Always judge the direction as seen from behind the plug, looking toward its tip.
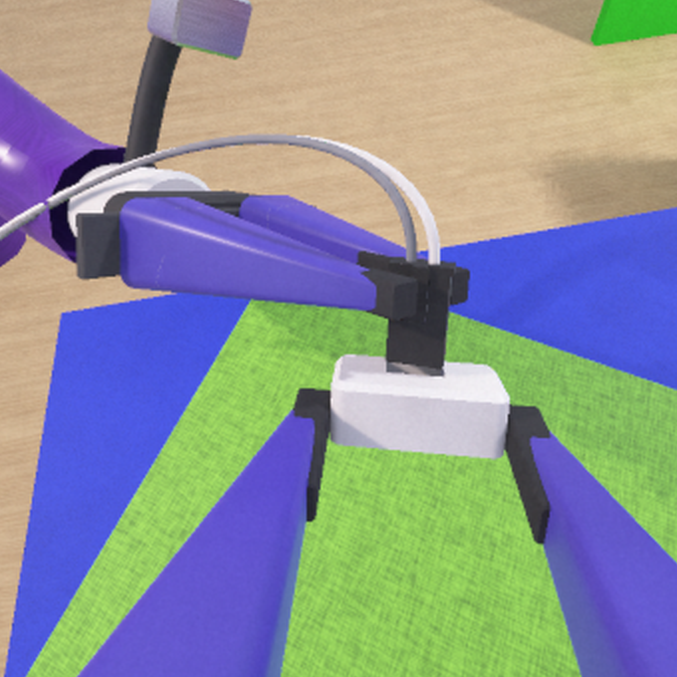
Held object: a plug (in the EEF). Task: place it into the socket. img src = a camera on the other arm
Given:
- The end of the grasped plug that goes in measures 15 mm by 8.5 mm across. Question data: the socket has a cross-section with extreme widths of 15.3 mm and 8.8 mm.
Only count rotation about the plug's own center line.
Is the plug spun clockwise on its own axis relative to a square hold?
no

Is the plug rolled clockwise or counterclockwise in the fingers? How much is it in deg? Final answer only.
30.5 degrees counterclockwise

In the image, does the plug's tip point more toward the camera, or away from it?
away
